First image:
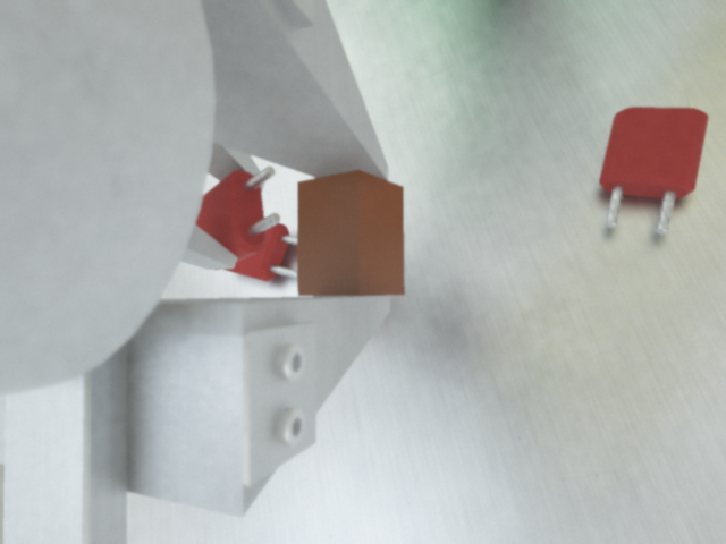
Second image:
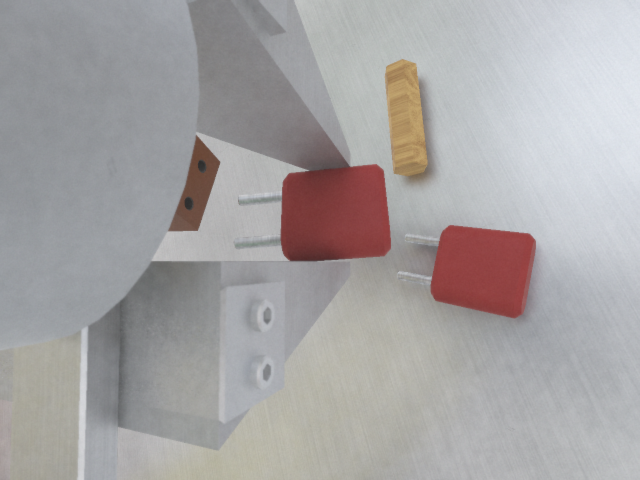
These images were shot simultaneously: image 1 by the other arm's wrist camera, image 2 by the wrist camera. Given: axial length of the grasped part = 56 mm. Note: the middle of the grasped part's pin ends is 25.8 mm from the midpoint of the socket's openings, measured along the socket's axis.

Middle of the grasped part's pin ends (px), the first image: [274, 193]
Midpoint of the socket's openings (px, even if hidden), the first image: [324, 236]
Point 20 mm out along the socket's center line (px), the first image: [283, 240]
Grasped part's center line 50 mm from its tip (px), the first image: [216, 230]
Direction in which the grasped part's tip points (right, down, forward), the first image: [0.66, -0.21, -0.72]
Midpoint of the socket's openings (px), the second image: [195, 184]
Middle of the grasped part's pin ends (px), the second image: [237, 221]
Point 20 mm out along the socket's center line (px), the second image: [235, 180]
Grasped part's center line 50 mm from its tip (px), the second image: [369, 209]
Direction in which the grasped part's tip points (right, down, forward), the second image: [-0.99, 0.08, 0.14]
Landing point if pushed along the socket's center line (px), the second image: [184, 223]
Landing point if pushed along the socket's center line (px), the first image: [326, 184]
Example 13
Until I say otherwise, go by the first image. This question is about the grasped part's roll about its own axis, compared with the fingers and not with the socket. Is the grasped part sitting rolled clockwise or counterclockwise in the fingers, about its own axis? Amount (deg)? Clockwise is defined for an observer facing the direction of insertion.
Clockwise, 25 degrees
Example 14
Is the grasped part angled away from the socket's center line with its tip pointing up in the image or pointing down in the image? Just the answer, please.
Up
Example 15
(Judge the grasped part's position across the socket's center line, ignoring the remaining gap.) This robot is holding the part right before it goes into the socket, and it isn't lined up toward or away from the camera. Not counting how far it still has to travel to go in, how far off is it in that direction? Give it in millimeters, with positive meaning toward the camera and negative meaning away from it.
-5.3 mm
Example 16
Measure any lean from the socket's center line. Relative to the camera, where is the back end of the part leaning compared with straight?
Away from the camera
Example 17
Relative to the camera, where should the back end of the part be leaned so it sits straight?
Toward the camera
